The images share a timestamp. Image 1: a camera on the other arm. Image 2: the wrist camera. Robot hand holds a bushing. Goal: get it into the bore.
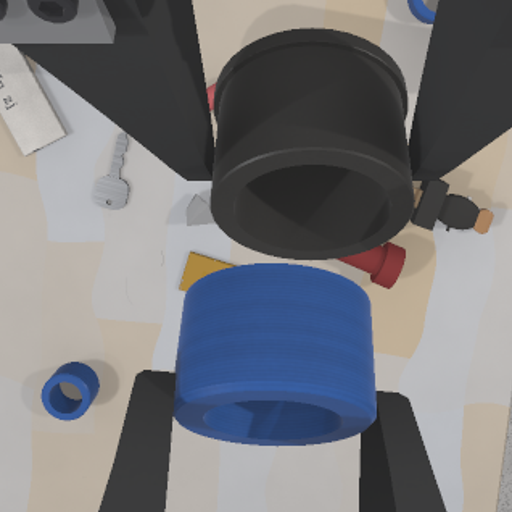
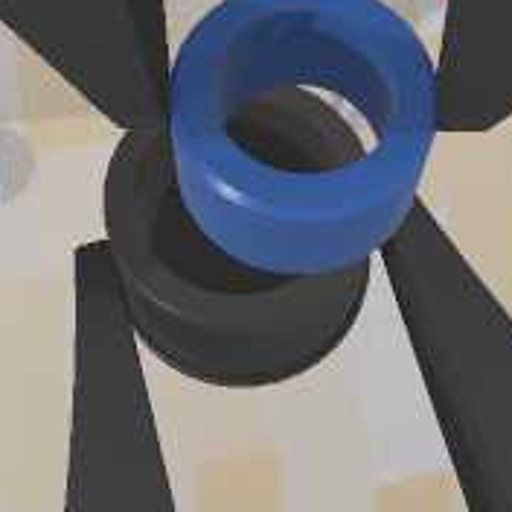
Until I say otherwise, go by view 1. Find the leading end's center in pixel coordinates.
(277, 307)
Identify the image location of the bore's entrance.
(312, 212)
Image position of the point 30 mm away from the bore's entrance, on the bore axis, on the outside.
(314, 346)
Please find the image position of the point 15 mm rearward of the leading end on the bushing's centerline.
(274, 390)
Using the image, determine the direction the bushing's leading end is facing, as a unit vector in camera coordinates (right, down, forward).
[0.02, -0.80, 0.60]
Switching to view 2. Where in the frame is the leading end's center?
(298, 157)
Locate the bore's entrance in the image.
(239, 192)
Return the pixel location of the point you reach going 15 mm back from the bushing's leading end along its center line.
(303, 108)
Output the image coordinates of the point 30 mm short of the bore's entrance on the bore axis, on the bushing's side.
(235, 106)
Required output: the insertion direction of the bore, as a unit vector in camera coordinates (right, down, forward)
[-0.02, 0.45, 0.89]
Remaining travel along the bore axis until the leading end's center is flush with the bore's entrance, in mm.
26 mm
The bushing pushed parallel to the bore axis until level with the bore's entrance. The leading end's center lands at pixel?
(294, 225)
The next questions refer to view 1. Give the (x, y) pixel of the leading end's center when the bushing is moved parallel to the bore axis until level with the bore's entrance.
(280, 191)
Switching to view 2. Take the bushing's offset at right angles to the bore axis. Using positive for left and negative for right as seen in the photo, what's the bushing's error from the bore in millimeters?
-9 mm
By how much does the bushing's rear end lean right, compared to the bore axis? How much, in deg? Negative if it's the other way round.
1
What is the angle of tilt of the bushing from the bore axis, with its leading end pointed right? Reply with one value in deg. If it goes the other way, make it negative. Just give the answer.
-1
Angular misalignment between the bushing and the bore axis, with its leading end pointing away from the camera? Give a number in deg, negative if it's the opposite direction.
0
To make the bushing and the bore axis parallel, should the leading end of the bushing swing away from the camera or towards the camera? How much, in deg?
0 degrees
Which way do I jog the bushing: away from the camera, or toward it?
away
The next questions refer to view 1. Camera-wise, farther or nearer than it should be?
Nearer
